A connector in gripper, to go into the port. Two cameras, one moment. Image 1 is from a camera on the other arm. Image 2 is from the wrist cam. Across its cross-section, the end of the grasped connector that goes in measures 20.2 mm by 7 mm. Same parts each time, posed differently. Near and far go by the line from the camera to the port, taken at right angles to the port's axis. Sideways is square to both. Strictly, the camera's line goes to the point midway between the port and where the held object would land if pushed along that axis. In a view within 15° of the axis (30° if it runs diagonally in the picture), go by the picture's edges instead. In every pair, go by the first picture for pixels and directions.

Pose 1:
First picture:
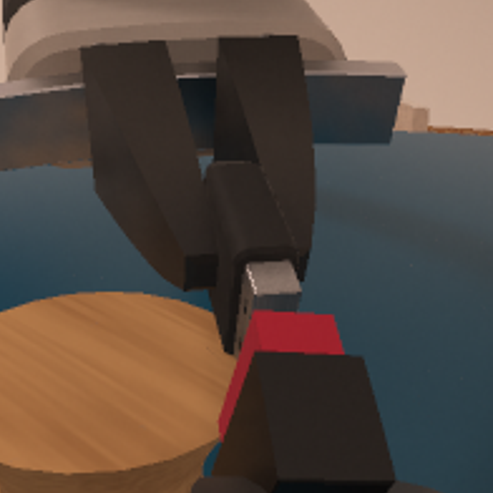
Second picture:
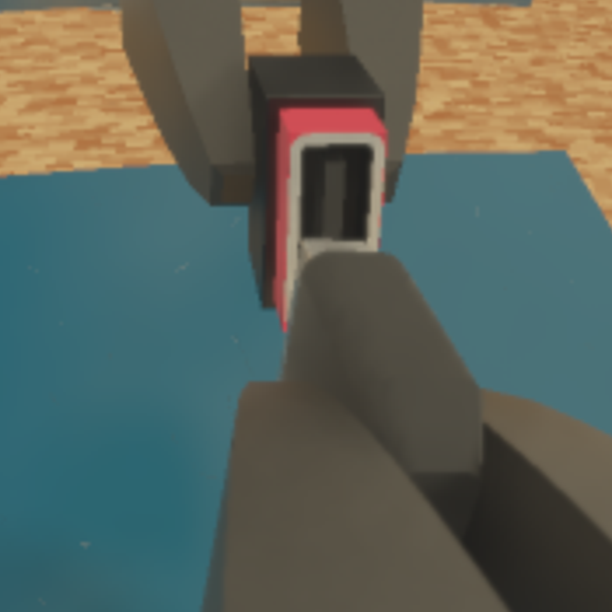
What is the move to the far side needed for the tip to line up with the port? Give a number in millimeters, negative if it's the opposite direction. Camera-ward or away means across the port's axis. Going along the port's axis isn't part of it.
-6.1

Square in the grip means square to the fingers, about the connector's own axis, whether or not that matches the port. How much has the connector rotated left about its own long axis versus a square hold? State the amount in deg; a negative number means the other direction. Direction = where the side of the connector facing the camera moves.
0
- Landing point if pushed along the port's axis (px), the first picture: (282, 396)

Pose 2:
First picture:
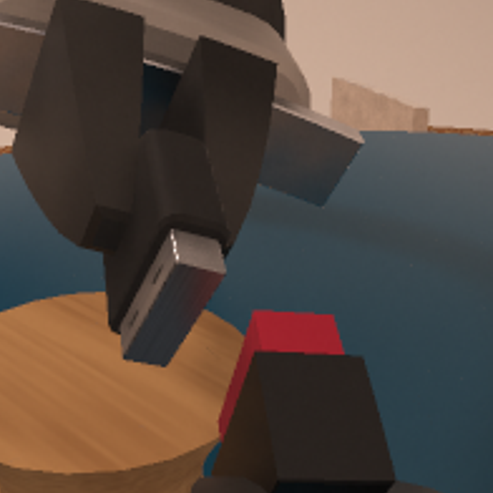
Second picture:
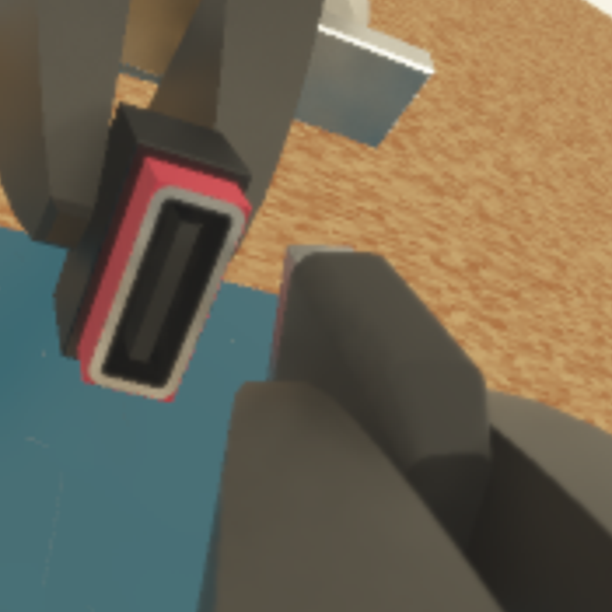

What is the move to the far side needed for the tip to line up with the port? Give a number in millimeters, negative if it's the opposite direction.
6.1

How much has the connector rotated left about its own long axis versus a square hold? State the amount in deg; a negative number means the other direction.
0
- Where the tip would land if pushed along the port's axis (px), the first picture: (176, 357)

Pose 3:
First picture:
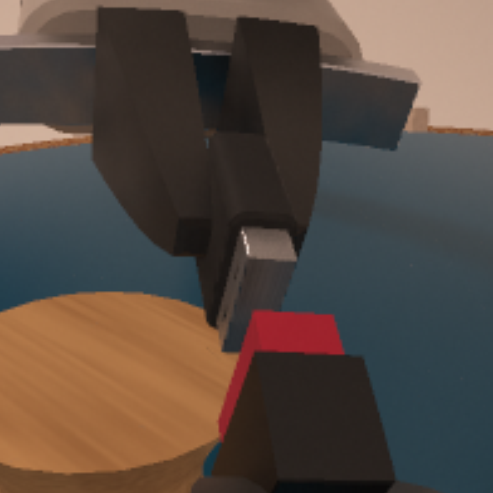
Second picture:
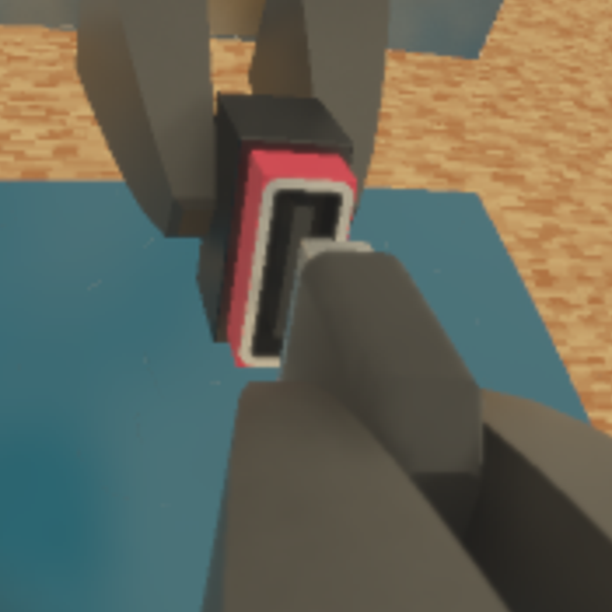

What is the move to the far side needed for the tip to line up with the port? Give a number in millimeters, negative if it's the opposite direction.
0.0

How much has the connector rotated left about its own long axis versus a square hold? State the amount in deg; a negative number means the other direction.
0
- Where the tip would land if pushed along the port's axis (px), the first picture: (271, 371)
